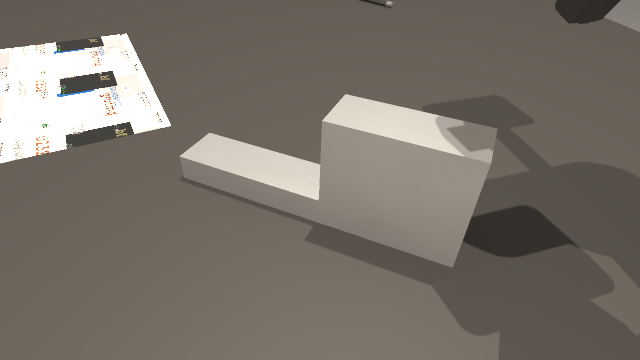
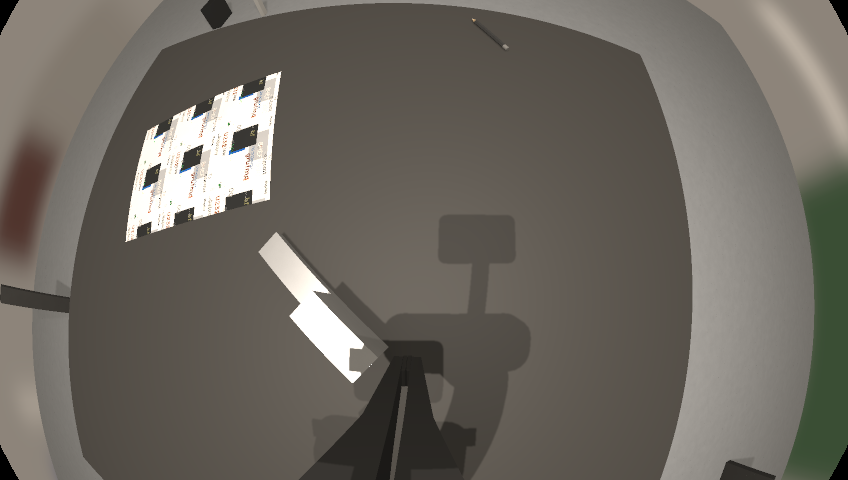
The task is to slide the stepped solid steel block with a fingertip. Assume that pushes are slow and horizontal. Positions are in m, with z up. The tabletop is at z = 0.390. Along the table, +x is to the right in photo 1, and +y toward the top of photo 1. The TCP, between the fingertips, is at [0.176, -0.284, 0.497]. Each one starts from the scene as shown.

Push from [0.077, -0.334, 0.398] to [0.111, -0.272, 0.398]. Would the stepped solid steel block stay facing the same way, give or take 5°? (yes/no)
no

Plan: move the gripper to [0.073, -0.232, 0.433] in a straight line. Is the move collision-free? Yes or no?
Yes

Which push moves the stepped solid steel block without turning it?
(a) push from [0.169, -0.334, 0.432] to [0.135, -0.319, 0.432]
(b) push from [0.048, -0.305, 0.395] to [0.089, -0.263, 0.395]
(a)

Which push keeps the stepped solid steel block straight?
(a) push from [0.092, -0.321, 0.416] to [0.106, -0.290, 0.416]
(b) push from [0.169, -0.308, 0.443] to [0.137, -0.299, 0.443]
(b)
